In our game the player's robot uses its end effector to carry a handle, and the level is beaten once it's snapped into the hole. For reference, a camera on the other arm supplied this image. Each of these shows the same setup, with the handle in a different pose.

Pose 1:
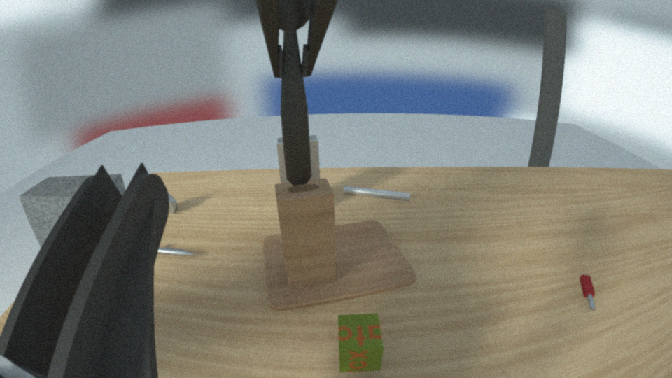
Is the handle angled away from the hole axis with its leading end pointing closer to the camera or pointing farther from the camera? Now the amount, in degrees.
0°
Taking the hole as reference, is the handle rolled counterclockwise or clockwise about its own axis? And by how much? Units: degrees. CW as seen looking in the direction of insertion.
0°
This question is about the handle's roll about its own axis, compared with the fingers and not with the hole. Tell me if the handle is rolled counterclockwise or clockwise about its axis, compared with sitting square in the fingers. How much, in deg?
0°
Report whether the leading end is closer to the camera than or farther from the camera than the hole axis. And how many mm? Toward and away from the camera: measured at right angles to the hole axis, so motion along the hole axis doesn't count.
0 mm
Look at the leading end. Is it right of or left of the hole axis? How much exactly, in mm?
left, 2 mm
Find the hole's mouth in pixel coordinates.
[303, 188]
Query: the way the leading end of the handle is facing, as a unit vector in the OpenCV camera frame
[0.03, 0.91, 0.42]

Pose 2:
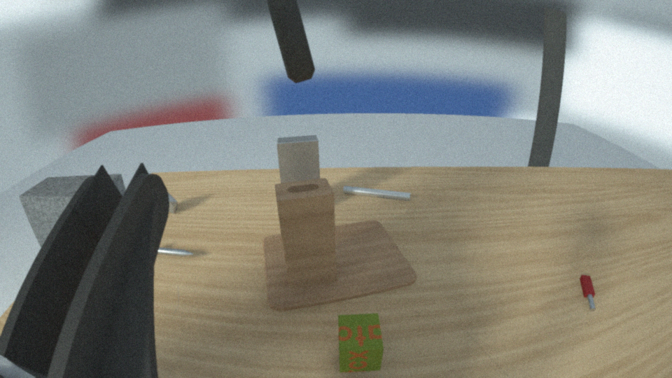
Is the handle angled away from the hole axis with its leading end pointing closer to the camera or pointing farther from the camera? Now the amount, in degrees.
farther, 1°
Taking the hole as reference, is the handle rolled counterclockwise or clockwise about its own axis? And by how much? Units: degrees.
counterclockwise, 3°
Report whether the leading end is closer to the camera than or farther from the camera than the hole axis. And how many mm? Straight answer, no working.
closer, 2 mm
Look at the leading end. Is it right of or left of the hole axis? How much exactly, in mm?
right, 4 mm
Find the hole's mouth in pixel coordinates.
[303, 188]
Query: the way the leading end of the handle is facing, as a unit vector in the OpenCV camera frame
[0.23, 0.86, 0.45]

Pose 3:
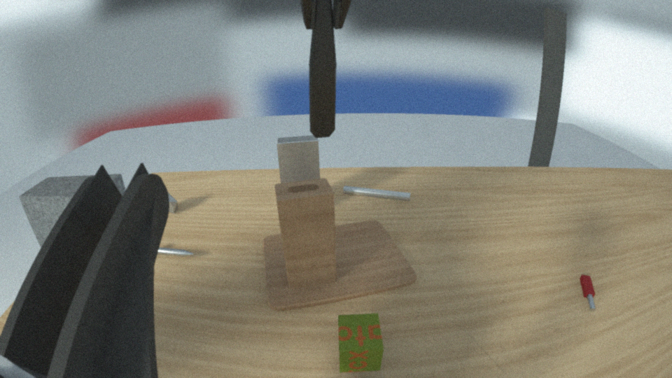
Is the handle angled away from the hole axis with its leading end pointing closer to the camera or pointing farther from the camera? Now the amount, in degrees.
farther, 8°
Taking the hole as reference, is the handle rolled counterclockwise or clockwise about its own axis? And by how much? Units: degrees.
0°
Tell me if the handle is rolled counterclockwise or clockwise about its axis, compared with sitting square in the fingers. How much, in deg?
0°
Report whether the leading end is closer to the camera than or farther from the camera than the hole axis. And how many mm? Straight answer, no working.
farther, 9 mm
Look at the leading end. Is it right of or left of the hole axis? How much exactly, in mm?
right, 13 mm
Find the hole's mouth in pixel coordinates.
[303, 188]
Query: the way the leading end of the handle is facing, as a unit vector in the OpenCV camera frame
[-0.02, 0.84, 0.54]

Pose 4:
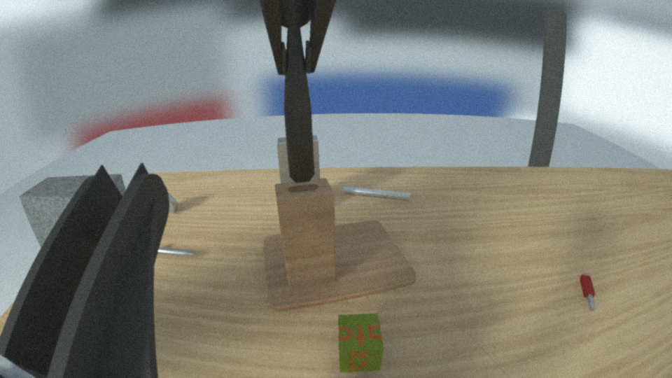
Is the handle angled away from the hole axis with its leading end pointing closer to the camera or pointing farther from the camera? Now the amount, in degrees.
0°
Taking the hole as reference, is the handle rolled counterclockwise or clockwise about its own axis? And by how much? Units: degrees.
0°
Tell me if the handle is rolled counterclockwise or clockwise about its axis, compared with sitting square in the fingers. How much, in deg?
0°
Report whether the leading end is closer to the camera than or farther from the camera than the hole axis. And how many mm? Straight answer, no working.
0 mm
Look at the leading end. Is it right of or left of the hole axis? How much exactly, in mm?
0 mm
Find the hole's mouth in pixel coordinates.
[303, 188]
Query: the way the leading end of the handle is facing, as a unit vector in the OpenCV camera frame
[0.02, 0.91, 0.42]

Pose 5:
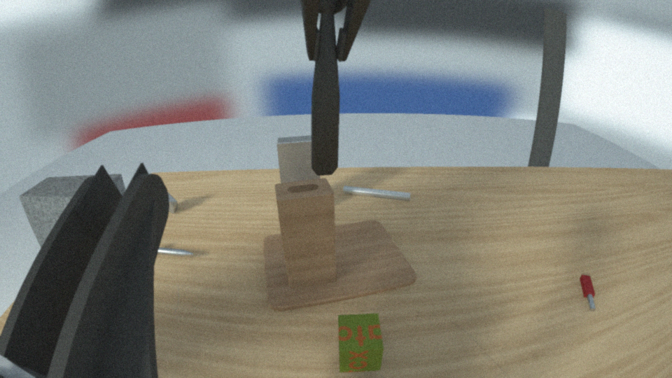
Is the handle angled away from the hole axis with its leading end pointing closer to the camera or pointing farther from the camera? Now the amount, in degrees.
closer, 1°
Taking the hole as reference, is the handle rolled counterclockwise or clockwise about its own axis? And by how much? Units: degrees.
0°
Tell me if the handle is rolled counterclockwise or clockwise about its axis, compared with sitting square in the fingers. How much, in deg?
0°
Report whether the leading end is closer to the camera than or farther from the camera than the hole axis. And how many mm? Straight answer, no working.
closer, 6 mm
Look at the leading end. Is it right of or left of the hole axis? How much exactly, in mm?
right, 12 mm
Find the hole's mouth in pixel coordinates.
[303, 188]
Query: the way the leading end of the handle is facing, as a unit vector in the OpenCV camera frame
[-0.02, 0.92, 0.40]

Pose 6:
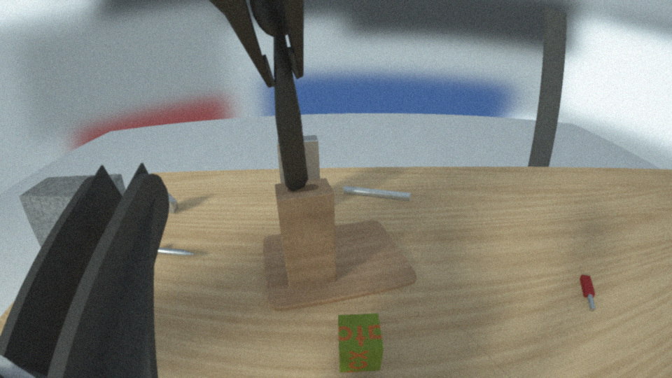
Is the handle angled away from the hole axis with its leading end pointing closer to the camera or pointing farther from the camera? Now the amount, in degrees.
farther, 1°
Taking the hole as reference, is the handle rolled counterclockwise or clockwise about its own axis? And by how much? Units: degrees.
counterclockwise, 22°
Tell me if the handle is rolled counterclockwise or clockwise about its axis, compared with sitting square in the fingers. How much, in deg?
counterclockwise, 22°
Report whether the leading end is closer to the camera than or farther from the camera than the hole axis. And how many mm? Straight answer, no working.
0 mm
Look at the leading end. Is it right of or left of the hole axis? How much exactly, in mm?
left, 3 mm
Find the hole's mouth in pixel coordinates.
[303, 188]
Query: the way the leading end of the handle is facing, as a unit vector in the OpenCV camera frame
[0.07, 0.89, 0.44]

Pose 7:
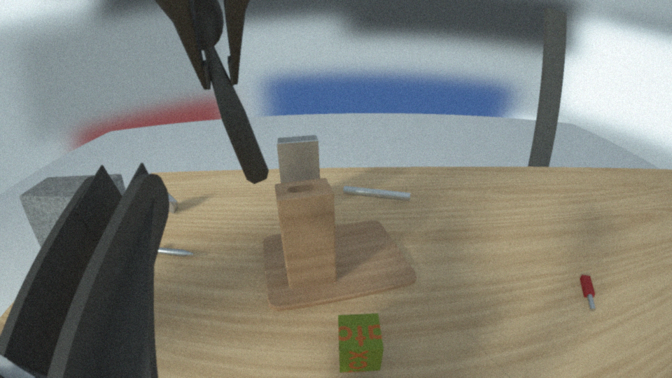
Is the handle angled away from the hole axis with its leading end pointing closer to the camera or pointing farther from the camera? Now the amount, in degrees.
closer, 7°
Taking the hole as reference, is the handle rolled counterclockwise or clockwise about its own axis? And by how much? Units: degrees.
counterclockwise, 3°
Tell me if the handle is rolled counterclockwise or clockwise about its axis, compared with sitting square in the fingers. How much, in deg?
clockwise, 1°
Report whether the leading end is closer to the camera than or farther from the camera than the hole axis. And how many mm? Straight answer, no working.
farther, 11 mm
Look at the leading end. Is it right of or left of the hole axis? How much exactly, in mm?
left, 24 mm
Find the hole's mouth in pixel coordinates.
[303, 188]
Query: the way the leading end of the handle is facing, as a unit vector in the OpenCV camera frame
[0.31, 0.89, 0.35]

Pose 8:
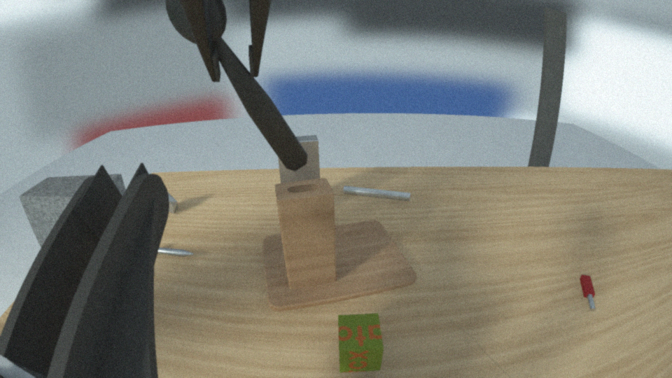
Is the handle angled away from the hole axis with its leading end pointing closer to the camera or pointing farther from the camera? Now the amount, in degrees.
farther, 5°
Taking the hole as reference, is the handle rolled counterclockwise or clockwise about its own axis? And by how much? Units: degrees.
0°
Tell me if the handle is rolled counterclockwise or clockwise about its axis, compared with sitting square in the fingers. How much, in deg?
0°
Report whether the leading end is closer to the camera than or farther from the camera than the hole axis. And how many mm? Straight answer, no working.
farther, 5 mm
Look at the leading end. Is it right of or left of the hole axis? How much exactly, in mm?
left, 1 mm
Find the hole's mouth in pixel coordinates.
[303, 188]
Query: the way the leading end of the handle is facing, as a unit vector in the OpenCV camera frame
[0.47, 0.73, 0.49]
